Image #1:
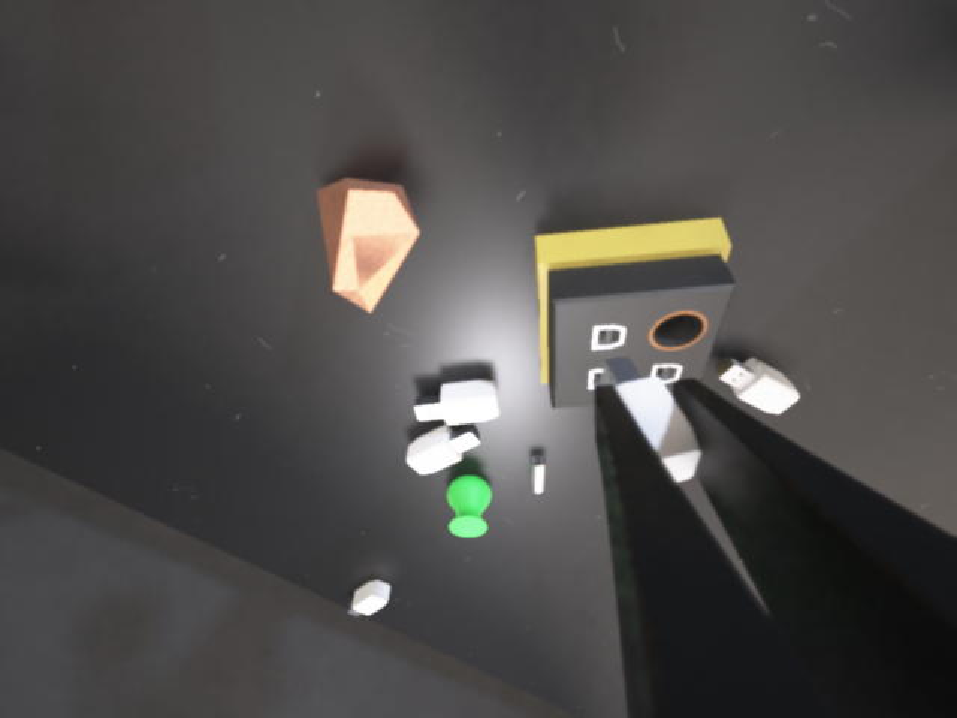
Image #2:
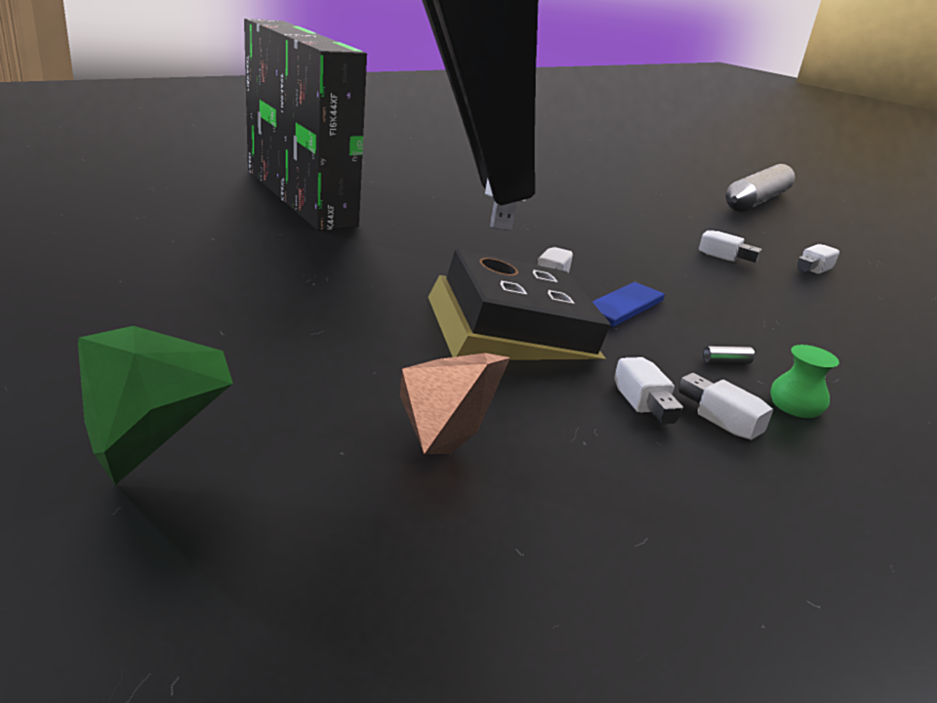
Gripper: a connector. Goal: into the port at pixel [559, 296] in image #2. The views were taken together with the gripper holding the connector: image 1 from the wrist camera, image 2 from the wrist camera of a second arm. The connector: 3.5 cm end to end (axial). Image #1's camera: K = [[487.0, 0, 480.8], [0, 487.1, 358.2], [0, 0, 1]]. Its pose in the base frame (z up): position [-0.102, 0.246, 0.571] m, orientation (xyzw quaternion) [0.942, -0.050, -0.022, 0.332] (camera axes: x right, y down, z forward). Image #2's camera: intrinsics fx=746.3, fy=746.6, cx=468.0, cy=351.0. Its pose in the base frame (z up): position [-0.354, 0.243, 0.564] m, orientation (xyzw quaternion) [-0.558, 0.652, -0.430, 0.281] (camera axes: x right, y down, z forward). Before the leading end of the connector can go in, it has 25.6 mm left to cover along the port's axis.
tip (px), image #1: (615, 366)
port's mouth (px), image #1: (603, 379)
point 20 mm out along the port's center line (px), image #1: (613, 424)
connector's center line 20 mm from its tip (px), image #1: (646, 420)
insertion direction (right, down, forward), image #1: [-0.01, -0.76, 0.65]
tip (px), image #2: (499, 228)
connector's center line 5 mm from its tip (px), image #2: (501, 216)
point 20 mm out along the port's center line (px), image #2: (575, 255)
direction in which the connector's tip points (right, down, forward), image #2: [-0.17, 0.95, 0.27]
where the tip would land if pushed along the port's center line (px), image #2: (481, 284)
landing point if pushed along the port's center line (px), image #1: (599, 304)

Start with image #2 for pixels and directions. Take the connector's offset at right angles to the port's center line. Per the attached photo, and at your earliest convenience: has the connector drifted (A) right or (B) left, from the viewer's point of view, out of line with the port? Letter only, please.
B

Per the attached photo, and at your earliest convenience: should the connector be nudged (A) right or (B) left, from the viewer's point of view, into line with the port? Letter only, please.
A

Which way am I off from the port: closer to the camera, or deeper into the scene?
Closer to the camera.

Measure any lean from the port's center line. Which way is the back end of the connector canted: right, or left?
It's canted left.

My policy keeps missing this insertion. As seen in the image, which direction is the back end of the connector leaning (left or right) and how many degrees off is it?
Left, 9 degrees

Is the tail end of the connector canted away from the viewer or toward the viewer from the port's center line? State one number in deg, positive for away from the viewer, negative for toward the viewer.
9

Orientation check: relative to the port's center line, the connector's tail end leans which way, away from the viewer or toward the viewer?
away

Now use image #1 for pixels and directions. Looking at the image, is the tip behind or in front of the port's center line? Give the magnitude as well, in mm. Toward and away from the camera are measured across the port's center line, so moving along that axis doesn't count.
38.6 mm in front

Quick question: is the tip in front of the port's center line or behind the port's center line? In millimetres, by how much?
38.6 mm in front
